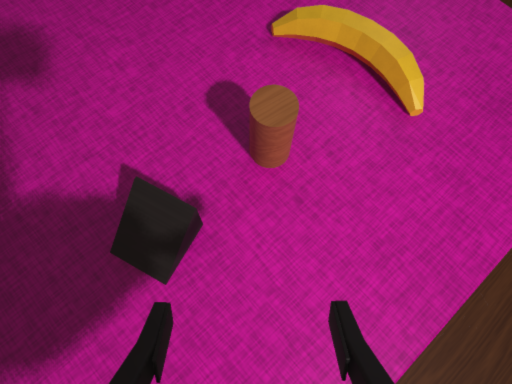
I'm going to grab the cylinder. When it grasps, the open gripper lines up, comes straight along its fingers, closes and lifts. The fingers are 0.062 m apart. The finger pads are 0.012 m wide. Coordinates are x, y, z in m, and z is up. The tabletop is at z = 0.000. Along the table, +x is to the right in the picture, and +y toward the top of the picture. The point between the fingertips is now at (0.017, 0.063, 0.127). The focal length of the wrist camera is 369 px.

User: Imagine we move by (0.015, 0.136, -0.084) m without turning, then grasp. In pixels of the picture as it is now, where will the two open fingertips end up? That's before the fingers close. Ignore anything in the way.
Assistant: (229, 124) and (313, 124)

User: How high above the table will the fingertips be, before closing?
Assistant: 0.043 m

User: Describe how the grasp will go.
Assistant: It's held firmly, and lifts cleanly.

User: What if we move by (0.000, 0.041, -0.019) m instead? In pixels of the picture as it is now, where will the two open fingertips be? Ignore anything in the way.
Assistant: (187, 224) and (315, 223)
